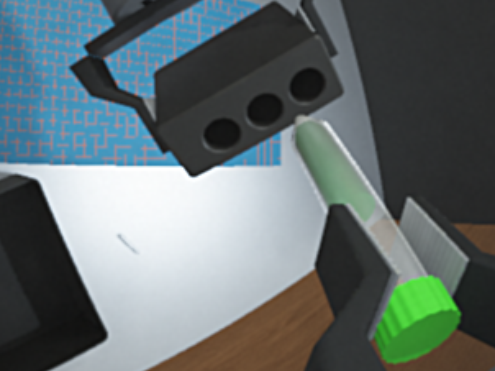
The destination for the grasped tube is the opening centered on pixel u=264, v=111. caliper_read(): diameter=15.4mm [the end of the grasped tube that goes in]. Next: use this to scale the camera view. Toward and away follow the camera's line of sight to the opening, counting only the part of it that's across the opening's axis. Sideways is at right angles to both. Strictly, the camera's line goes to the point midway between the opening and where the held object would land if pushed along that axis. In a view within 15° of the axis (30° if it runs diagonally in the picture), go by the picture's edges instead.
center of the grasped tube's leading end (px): (299, 119)
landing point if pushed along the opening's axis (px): (281, 91)
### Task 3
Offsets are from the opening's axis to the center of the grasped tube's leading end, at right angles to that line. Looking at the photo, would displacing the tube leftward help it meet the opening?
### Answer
Yes
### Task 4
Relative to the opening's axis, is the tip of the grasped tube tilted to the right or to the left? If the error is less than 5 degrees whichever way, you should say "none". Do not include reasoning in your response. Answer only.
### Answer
none
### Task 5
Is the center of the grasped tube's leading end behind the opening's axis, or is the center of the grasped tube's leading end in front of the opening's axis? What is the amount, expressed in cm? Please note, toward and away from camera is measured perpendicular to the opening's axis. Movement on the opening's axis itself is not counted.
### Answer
in front, 0.43 cm
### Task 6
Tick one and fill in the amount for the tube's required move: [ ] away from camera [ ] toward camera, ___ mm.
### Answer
Away from camera, 4.3 mm
